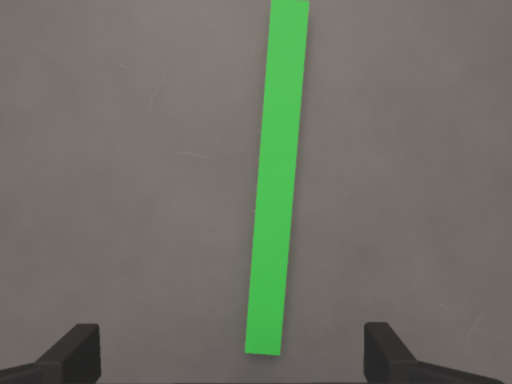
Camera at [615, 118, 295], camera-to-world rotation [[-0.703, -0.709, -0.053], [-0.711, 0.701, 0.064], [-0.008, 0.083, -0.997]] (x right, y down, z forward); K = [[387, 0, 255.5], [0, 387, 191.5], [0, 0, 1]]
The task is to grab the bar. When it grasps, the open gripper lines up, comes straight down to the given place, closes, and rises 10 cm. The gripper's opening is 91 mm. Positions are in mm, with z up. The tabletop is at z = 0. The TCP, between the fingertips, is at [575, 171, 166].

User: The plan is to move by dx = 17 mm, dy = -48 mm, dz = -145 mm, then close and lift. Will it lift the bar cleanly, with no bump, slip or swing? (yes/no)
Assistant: no

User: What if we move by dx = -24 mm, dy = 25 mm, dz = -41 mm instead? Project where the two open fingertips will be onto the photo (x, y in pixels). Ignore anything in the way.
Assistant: [137, 378] and [335, 377]

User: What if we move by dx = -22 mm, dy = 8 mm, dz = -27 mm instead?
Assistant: [152, 367] and [368, 367]
